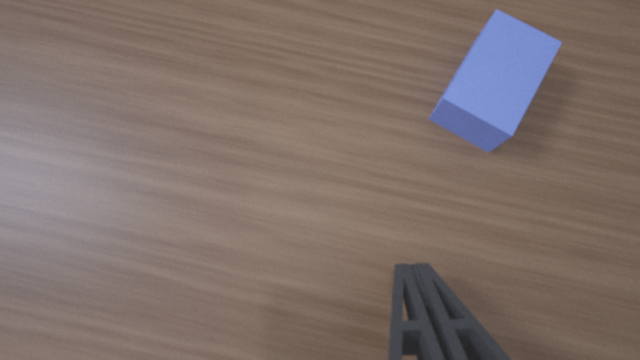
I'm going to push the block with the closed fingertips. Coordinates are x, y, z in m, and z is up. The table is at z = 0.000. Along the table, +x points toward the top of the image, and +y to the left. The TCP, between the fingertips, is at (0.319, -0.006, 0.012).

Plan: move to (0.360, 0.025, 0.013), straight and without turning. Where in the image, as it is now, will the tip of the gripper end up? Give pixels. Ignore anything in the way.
(309, 139)

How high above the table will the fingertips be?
0.013 m

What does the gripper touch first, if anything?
Nothing
